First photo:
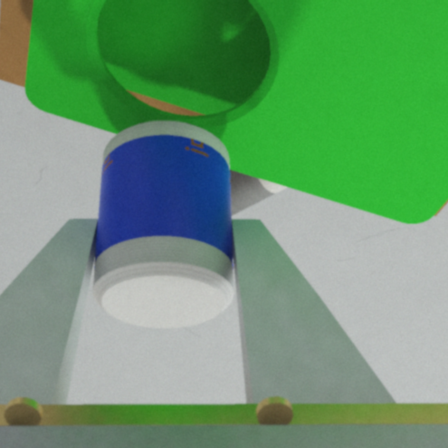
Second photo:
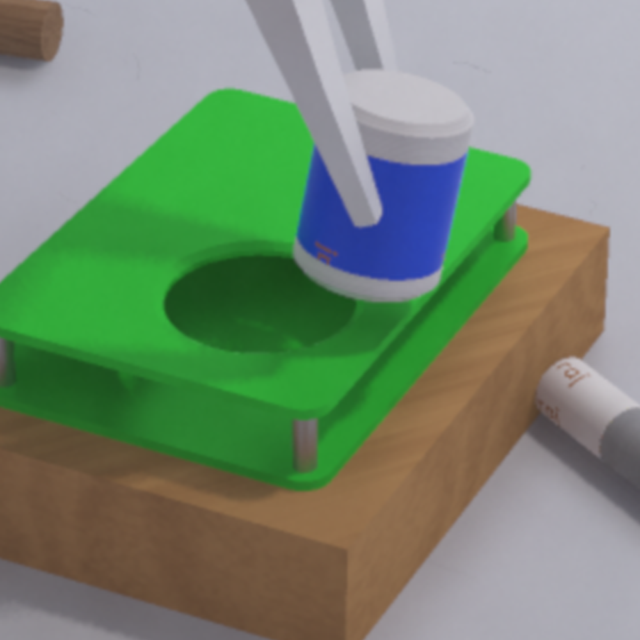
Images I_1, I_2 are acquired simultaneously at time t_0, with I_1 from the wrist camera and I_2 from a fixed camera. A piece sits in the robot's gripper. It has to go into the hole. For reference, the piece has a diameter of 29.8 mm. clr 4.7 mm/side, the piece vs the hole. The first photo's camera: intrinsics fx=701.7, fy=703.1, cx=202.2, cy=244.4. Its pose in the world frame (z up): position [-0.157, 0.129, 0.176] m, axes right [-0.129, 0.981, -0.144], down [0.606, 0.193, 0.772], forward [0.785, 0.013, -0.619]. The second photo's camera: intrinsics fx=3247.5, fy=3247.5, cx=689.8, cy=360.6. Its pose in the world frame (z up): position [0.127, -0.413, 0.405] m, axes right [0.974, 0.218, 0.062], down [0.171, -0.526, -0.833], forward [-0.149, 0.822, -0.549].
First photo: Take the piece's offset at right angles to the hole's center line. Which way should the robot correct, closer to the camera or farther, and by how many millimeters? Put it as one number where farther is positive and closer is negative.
-22.0 mm

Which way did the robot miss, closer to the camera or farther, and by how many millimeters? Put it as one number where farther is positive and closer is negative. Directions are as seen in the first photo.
+22.0 mm

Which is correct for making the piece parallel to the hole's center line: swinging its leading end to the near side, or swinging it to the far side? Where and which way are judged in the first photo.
far side

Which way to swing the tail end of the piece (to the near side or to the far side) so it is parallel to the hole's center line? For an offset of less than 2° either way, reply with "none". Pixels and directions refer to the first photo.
near side

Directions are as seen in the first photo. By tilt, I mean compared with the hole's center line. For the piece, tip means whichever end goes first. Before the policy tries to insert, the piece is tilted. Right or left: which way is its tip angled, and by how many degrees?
Left, 10 degrees

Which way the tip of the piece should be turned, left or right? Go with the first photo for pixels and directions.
It should be turned to the right.
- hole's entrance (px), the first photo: (181, 54)
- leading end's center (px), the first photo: (166, 155)
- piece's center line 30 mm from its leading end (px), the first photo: (164, 266)
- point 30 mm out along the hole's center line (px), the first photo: (156, 147)
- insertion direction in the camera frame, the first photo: [0.14, -0.77, 0.62]
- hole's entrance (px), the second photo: (259, 295)
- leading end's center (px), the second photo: (364, 272)
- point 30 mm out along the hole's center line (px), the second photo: (258, 168)
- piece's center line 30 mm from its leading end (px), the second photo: (393, 137)
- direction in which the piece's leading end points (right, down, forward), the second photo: [-0.23, 0.88, 0.42]
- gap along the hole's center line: 9.7 mm
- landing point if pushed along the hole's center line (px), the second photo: (364, 313)
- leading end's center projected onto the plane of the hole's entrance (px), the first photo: (173, 128)
